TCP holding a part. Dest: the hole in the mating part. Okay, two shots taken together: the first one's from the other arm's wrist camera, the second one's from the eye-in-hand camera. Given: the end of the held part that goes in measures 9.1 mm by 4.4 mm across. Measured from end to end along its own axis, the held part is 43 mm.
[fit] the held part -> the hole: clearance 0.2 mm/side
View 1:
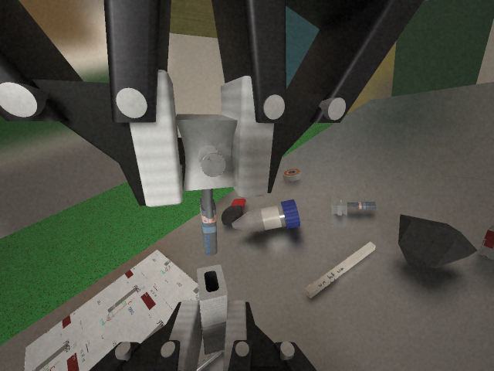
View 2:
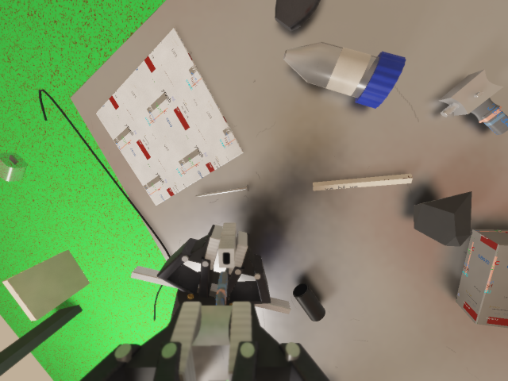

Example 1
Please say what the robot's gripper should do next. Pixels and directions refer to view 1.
It's lined up and straight, so slide it straight in.
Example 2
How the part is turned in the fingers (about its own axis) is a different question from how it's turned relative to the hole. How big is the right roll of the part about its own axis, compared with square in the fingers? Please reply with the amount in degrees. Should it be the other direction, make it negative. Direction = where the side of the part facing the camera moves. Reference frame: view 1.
0
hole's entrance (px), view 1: (211, 280)
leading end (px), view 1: (209, 246)
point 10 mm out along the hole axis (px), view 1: (210, 261)
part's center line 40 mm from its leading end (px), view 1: (203, 128)
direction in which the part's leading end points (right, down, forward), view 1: [-0.03, 0.90, 0.42]
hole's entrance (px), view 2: (226, 258)
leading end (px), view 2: (223, 277)
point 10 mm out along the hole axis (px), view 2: (225, 269)
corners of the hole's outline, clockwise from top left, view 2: (222, 252), (230, 252), (230, 264), (222, 264)
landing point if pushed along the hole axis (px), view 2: (226, 258)
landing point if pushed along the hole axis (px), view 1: (211, 280)
